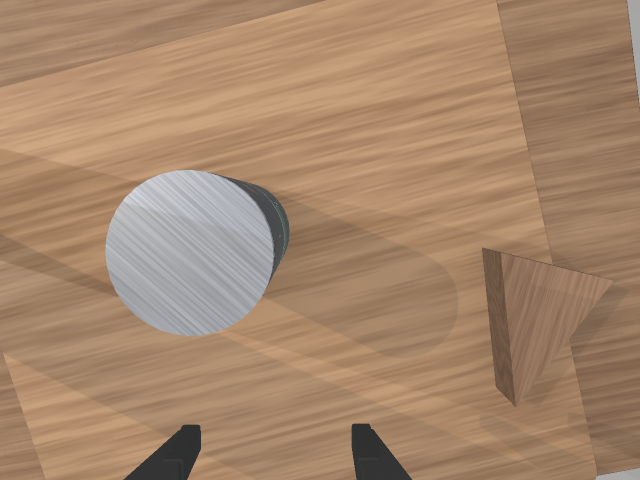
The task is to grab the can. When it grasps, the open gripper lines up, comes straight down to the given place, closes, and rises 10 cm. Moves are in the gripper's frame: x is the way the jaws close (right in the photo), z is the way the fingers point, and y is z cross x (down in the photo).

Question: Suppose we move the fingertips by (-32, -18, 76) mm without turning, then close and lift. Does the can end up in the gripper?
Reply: No.
